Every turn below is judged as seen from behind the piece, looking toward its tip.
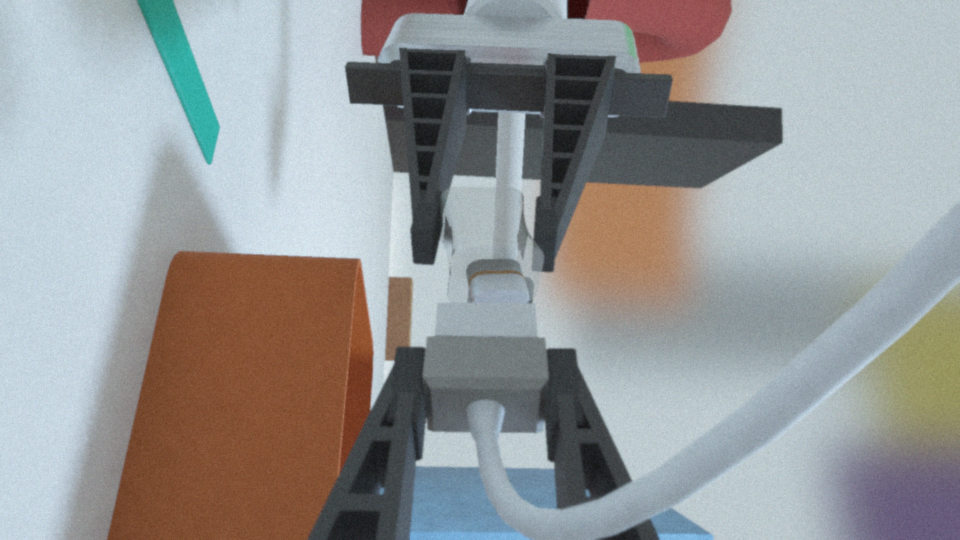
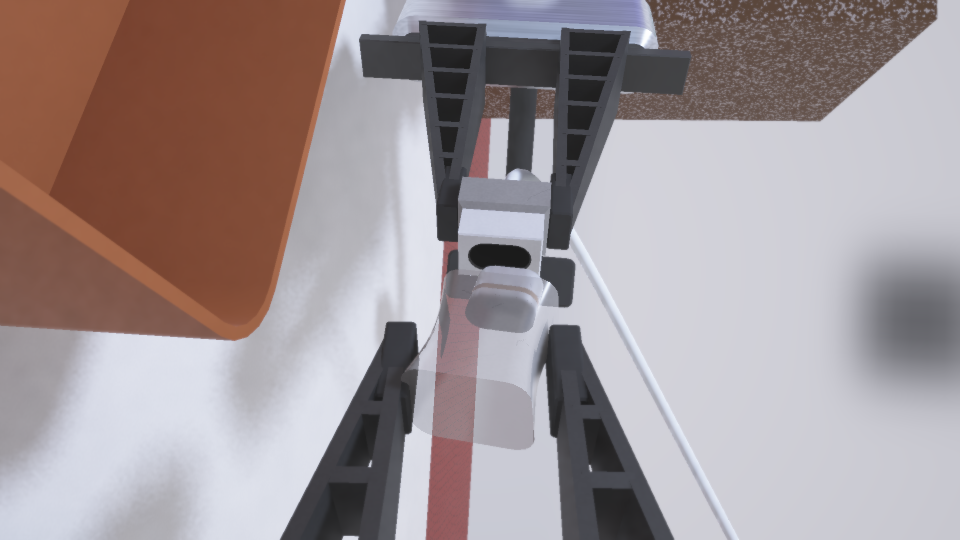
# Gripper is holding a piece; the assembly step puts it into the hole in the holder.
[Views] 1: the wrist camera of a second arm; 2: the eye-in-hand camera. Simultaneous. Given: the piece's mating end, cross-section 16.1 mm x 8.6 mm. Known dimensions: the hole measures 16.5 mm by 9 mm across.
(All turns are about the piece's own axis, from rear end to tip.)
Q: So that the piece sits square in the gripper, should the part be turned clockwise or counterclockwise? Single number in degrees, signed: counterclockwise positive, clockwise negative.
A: -6
